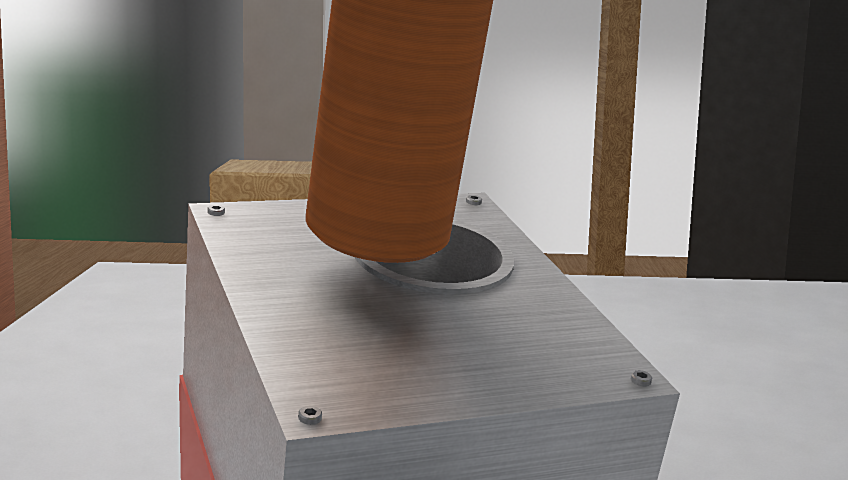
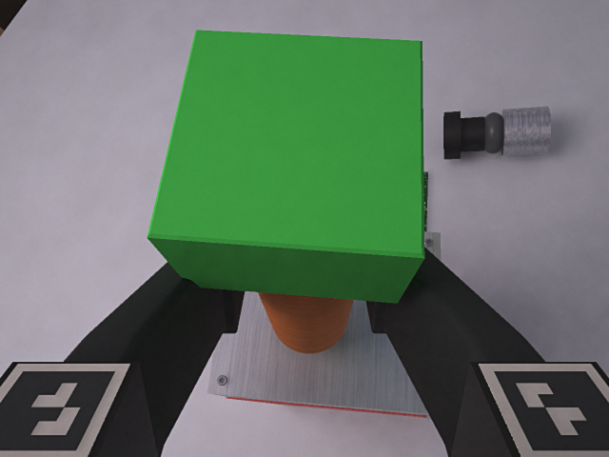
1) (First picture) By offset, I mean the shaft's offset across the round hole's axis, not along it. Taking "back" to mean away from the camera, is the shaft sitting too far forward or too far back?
too far forward
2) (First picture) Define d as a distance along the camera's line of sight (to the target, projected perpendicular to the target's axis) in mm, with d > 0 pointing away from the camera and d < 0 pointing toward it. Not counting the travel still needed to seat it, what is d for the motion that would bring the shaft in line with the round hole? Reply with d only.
12.1
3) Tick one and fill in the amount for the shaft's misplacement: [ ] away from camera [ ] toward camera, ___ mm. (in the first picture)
Toward camera, 12.1 mm
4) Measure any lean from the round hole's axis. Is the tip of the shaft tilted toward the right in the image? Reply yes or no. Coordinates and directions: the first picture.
no
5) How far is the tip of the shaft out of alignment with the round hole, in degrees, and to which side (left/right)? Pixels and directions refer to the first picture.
2 degrees, left
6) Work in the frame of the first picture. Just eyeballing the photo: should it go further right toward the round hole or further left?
It should go further right.
